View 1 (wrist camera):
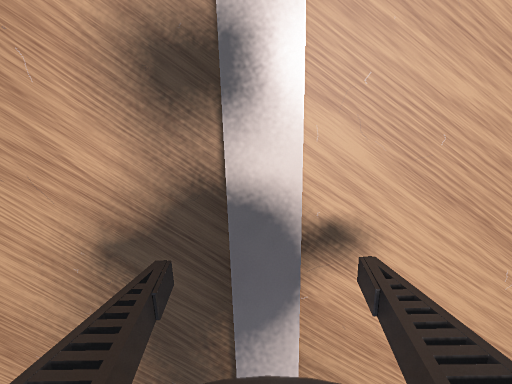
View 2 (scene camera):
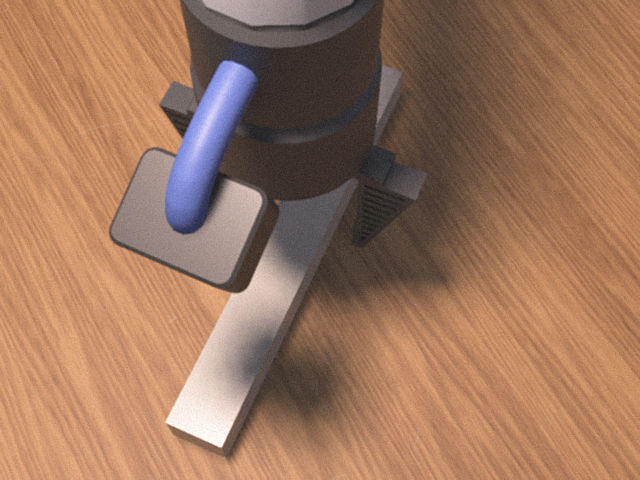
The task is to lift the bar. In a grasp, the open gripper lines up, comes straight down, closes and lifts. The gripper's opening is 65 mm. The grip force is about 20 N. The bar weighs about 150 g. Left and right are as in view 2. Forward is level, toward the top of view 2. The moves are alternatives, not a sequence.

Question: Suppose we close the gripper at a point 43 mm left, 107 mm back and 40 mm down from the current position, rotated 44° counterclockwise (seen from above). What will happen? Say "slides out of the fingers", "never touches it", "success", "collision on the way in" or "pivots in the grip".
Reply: slides out of the fingers

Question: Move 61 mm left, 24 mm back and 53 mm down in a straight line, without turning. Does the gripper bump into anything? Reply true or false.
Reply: true
